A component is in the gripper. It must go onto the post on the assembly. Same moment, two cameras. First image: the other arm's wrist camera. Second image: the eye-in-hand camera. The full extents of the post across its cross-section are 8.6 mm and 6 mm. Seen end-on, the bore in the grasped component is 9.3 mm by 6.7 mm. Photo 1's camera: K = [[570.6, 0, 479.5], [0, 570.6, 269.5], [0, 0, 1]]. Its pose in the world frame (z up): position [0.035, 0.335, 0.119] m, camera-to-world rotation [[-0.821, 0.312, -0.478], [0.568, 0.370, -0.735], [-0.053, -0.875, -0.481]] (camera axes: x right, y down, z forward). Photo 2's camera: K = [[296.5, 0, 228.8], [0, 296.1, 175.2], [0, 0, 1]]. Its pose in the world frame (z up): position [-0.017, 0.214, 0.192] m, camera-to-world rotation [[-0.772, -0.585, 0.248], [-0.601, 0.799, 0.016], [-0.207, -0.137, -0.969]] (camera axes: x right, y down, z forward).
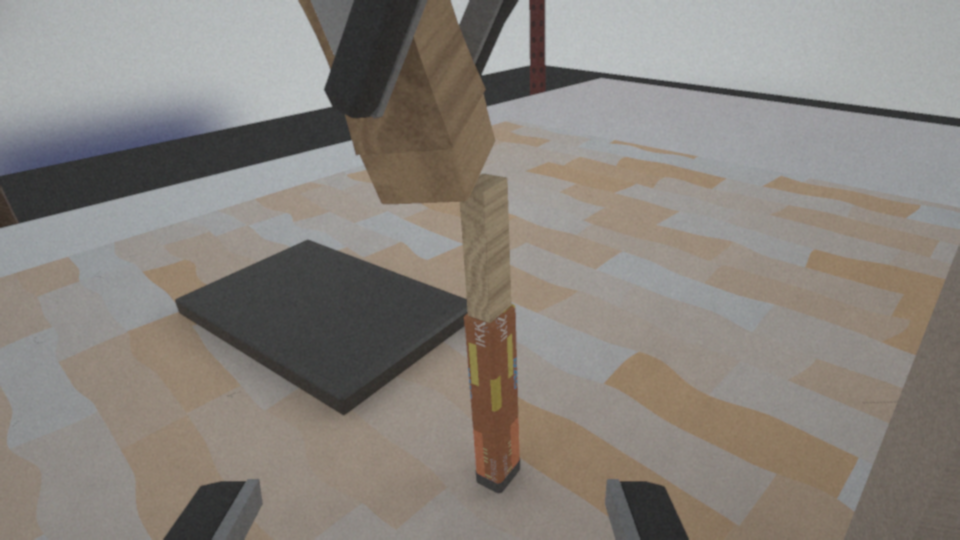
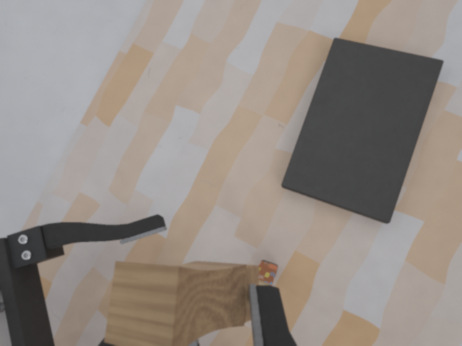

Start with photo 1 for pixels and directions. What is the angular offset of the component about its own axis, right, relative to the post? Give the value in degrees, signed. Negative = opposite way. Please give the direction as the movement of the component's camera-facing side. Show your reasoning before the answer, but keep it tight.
Across its leading end, its midline runs from [399, 173] to [483, 168]
Matched to the post, that would run from [405, 166] to [478, 176]
So it's rolled about 17° right
Final answer: 17
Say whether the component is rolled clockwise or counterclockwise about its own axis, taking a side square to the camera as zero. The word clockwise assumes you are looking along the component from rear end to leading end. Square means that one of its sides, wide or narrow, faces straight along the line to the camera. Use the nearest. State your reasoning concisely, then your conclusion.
Across its leading end, its midline runs from [399, 173] to [483, 168]
Square to the camera, that would run from [396, 186] to [484, 156]
So it's rolled about 29° clockwise
Final answer: Clockwise
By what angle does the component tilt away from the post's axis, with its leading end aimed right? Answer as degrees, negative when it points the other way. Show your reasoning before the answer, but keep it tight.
Leading end at [440, 171]
10 mm back along its center line: [423, 123]
If it were straight, that would be at [435, 117]
The difference has a component of 11.9 px left
At about 5.73 px/mm, that's 11.9 / 5.73 = 2.1 mm
Its rear end leans asin(2.1 / 10) = 12° that way, so its leading end points right
Final answer: 12
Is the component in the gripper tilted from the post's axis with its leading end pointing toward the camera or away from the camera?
Away
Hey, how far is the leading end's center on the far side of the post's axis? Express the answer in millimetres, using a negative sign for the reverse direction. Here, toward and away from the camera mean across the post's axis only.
-3.1
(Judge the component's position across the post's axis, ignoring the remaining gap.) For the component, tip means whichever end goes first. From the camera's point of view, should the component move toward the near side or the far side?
Toward the far side.
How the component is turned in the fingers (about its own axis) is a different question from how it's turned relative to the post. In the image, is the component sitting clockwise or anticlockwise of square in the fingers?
clockwise
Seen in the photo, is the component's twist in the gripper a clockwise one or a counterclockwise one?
It's a clockwise twist.
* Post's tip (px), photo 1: [483, 182]
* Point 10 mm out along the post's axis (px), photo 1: [480, 130]
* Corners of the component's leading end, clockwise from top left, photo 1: [417, 145], [497, 139], [468, 202], [379, 206]
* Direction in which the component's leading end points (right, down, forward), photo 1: [0.25, 0.72, 0.65]
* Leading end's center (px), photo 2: [232, 288]
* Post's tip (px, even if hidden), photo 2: [250, 305]
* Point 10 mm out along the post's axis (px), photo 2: [246, 314]
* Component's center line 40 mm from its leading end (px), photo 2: [157, 302]
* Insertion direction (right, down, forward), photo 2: [0.21, 0.14, 0.97]
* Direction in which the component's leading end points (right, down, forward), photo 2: [0.46, 0.24, 0.85]
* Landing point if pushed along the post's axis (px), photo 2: [234, 286]
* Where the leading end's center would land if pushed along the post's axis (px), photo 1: [441, 190]
